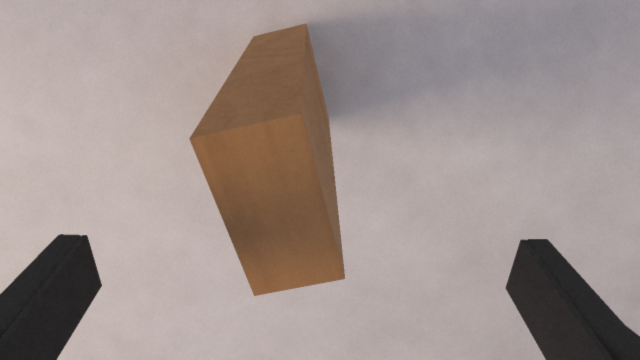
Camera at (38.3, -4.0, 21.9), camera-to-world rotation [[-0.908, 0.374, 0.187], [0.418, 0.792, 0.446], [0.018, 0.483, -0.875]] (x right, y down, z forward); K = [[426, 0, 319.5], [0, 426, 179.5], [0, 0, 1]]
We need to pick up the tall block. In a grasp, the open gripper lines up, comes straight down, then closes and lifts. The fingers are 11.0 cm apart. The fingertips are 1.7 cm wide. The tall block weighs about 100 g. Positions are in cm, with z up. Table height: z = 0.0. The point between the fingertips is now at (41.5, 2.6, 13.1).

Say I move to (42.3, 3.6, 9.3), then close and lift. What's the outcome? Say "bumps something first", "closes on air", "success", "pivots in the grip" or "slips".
success

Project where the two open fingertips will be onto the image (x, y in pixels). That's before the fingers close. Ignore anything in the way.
(143, 217) and (452, 220)

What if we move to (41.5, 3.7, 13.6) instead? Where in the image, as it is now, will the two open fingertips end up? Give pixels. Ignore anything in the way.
(113, 300) and (527, 302)

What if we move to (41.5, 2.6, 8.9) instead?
(149, 182) and (463, 186)
